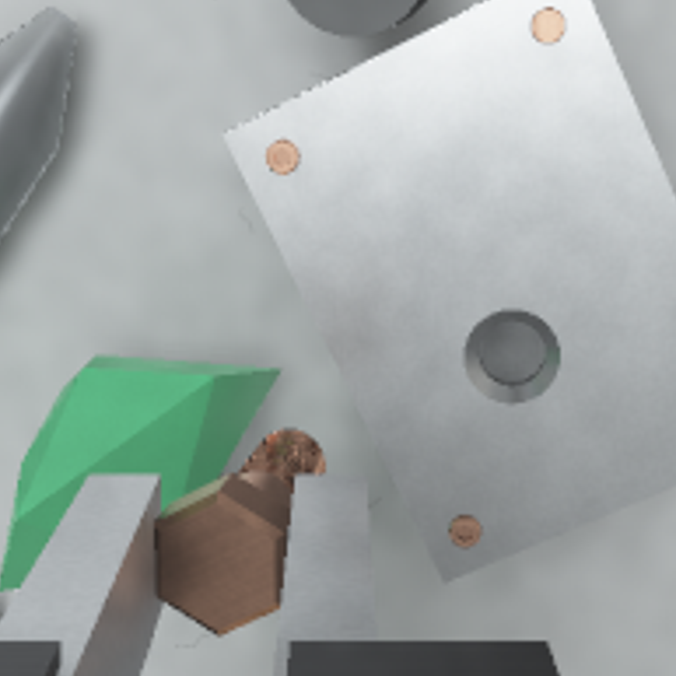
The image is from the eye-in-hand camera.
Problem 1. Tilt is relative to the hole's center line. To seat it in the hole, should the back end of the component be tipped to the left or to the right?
right
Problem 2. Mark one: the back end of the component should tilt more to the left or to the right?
right
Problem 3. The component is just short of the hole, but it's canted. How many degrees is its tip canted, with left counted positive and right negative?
-4.2°
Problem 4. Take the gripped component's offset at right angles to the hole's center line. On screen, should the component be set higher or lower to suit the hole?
higher
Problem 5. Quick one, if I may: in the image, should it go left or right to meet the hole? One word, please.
right
